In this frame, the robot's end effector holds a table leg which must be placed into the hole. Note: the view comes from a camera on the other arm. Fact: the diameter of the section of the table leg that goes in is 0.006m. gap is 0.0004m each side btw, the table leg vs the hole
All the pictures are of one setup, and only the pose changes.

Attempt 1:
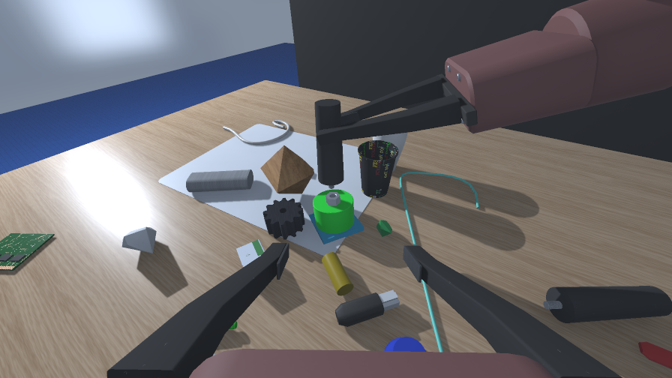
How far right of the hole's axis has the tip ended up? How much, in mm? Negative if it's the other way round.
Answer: -0.6
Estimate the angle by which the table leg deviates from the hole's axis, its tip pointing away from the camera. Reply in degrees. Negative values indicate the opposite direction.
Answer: 0.5
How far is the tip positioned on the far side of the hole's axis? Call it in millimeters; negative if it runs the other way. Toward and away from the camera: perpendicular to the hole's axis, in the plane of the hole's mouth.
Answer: -2.1
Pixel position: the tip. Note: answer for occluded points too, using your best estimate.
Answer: (331, 187)
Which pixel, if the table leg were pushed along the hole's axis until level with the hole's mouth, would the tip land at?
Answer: (332, 196)

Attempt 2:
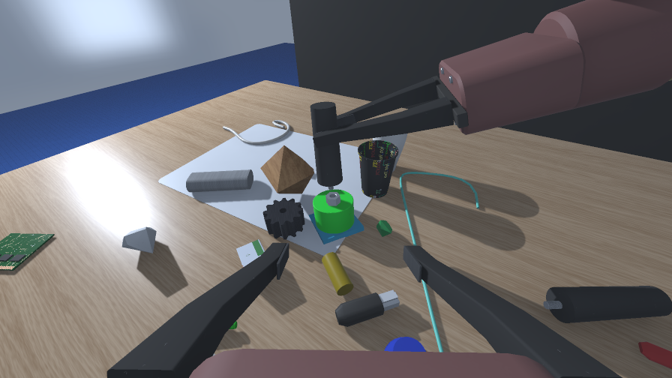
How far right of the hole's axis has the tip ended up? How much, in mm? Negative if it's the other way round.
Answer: -1.3
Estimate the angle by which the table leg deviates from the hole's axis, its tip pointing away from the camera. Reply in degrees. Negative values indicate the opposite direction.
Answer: -0.1
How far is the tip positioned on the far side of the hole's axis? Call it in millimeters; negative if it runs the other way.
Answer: 0.4
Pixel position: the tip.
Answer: (330, 188)
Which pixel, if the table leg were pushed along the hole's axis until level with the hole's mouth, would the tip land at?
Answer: (331, 195)
